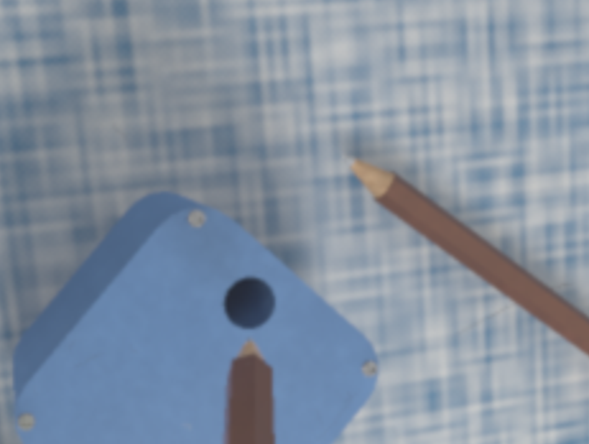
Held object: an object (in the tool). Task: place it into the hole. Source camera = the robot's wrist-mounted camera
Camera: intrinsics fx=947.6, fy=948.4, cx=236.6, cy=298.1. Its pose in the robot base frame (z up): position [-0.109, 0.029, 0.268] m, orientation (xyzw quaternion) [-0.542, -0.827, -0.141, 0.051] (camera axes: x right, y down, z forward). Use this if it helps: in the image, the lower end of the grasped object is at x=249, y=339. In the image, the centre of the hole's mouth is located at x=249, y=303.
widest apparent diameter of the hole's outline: 53 px
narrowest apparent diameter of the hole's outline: 50 px
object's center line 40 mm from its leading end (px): x=248, y=434
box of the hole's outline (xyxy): [223, 276, 275, 329]
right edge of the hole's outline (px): x=275, y=302
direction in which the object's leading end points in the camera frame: [0.02, -0.42, 0.91]
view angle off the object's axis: 27°
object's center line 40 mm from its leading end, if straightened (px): x=302, y=385
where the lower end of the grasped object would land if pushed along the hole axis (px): x=240, y=330
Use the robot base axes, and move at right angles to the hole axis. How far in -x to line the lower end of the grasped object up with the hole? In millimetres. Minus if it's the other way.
7
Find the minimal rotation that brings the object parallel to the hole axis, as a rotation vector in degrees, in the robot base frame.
[-7, -19, 0]
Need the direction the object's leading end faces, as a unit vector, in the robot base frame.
[-0.33, 0.12, -0.94]
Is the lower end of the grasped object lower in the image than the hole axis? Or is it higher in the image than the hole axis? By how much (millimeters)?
lower, 7 mm
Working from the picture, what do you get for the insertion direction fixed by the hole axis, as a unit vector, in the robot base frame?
[0.00, 0.00, -1.00]
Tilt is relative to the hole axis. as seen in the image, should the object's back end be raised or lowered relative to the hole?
it should be raised.
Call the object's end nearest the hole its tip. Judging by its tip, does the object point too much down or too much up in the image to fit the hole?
up
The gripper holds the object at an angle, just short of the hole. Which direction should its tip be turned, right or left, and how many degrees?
Left, 14 degrees
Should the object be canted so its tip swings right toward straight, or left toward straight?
Left
